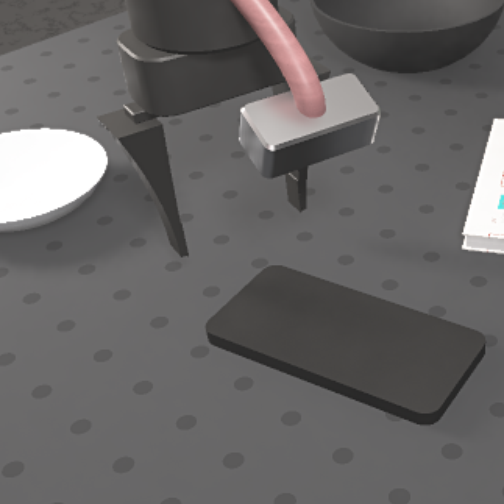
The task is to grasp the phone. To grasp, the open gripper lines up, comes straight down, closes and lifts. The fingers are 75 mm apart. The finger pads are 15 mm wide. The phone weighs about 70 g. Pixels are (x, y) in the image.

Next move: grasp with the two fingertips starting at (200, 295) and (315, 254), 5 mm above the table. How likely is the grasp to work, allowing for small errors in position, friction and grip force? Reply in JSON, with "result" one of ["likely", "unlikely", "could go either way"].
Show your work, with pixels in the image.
Way in: clear.
The fingers overlap it by 4 mm from their tips.
They meet a corner or a slope.
That's too steep for friction to hold.
Answer: {"result": "unlikely"}
